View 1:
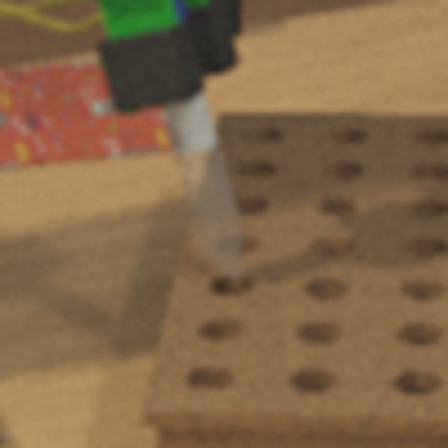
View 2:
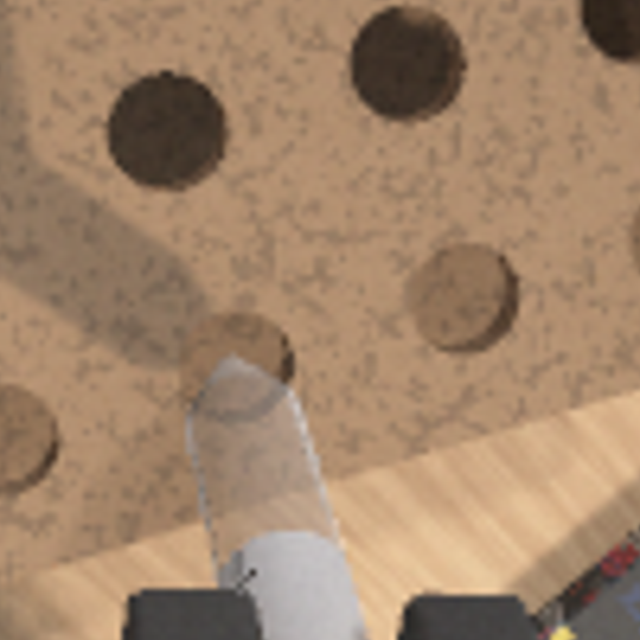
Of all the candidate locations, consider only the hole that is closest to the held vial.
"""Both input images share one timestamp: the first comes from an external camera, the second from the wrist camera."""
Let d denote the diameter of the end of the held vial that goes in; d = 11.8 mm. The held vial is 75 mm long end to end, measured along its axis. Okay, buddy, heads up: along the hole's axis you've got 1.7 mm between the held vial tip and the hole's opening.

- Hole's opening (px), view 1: (230, 286)
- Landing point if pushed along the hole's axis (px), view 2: (227, 364)
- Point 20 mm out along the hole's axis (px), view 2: (277, 420)

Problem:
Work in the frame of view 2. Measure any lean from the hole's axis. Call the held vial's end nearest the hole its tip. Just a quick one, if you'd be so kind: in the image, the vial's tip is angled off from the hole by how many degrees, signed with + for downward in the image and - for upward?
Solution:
-17°
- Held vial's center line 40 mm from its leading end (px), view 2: (289, 607)
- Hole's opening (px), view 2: (236, 367)
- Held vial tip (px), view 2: (230, 368)

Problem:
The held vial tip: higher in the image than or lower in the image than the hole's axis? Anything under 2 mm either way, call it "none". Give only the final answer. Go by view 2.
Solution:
none

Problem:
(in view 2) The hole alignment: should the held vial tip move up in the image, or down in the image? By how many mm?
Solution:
Down, 0.4 mm
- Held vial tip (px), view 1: (233, 278)
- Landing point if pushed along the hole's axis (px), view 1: (233, 284)
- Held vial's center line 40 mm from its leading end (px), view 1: (192, 135)
